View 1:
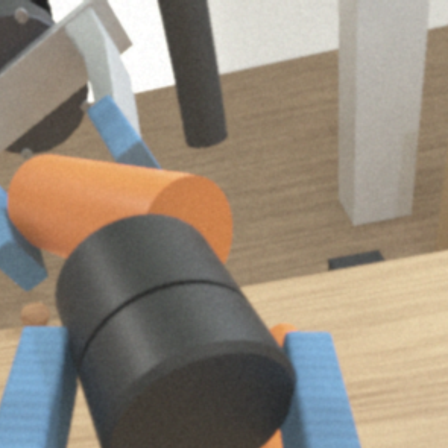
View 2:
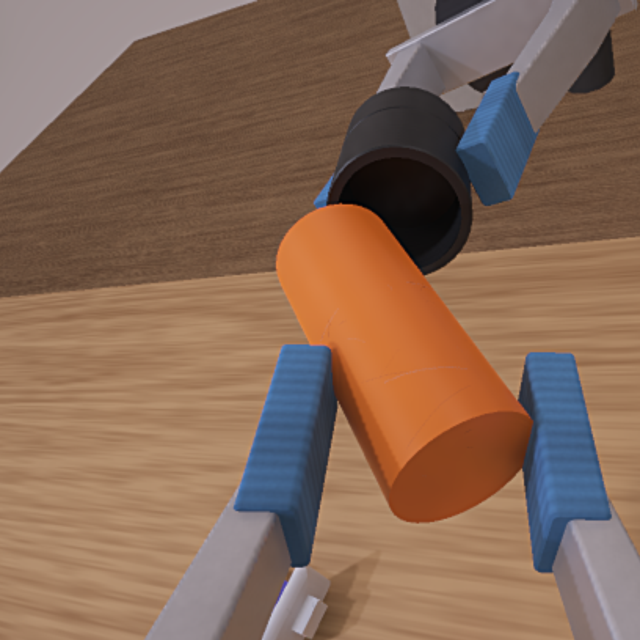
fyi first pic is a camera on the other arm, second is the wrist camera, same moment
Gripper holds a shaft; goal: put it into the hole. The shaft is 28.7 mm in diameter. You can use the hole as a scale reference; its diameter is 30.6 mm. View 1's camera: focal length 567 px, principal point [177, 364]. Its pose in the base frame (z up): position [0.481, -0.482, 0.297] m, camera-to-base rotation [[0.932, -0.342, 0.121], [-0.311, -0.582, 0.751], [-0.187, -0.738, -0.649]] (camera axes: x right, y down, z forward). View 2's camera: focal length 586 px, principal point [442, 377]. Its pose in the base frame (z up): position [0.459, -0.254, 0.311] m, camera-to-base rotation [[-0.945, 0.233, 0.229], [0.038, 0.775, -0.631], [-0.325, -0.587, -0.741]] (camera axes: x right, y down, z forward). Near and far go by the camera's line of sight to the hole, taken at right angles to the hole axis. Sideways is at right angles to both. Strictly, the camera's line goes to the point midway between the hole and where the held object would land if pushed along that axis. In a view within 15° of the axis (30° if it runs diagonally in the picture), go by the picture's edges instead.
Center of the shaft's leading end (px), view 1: [188, 239]
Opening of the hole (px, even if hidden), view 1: [137, 287]
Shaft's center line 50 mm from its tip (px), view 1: [77, 210]
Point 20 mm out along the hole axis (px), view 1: [114, 239]
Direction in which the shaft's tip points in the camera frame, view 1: [0.64, 0.33, -0.70]
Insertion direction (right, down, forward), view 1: [0.33, 0.67, -0.66]
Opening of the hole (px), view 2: [399, 218]
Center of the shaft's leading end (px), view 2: [335, 258]
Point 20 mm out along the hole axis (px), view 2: [394, 263]
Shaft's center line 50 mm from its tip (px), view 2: [424, 403]
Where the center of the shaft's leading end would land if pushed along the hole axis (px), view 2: [341, 236]
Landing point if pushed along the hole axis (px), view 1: [205, 264]
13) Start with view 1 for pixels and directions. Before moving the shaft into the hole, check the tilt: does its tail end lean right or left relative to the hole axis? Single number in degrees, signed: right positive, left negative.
-26
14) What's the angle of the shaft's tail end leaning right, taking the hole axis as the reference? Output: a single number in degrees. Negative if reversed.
-26
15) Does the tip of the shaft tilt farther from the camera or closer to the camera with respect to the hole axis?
Closer
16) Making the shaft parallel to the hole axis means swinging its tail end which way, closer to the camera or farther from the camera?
Closer
